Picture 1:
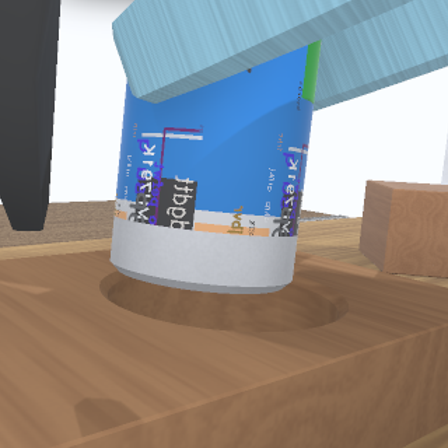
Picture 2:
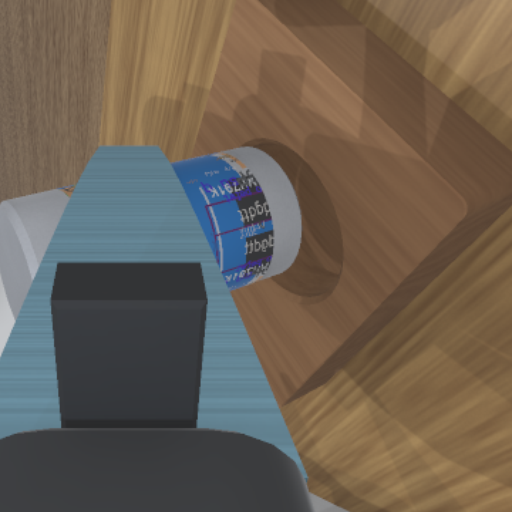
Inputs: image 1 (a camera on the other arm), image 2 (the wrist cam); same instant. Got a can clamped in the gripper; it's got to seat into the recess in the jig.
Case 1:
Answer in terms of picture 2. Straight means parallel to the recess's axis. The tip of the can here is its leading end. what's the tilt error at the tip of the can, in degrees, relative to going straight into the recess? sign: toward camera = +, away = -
-3°
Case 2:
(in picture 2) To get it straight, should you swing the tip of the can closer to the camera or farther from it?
closer
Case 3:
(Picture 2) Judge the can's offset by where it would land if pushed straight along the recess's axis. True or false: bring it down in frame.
True
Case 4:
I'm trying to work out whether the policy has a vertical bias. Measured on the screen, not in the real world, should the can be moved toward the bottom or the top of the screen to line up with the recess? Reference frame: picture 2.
Bottom
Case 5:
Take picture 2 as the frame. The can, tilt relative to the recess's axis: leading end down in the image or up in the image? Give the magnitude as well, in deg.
down, 4 deg
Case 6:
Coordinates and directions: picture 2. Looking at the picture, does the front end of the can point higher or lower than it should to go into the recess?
lower
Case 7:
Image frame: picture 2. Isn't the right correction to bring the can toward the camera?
Yes
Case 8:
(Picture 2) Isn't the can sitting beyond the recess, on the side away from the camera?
Yes
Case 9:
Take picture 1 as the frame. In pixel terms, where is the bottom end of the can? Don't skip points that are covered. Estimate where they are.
(199, 275)
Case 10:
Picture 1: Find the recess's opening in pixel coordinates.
(221, 289)
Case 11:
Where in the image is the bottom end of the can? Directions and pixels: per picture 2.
(259, 210)
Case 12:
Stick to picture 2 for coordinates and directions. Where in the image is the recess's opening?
(277, 222)
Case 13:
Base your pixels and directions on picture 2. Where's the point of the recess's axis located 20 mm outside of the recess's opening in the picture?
(227, 242)
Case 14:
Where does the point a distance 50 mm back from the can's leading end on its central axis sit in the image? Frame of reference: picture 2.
(128, 247)
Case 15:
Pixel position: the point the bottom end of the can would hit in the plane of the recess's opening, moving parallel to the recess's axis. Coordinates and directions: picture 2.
(263, 208)
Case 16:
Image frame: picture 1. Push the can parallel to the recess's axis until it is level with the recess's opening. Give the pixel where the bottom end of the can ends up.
(198, 283)
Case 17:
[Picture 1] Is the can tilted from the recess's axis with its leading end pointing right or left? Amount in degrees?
left, 2 deg
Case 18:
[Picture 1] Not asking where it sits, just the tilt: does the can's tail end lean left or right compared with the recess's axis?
right
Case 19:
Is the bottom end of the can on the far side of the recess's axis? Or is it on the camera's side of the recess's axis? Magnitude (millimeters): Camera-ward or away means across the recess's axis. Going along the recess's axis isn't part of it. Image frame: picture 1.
far side, 4.6 mm
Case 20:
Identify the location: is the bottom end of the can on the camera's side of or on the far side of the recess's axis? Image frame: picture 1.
far side
